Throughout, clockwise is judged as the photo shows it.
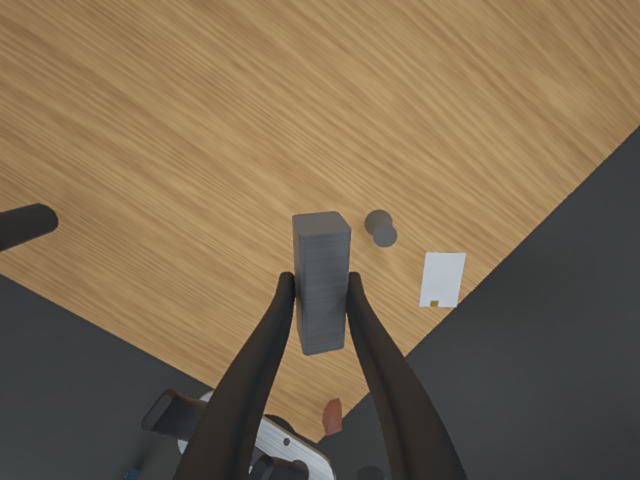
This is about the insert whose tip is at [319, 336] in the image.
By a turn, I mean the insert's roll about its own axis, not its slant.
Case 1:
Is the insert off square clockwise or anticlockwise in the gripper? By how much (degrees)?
14 degrees anticlockwise
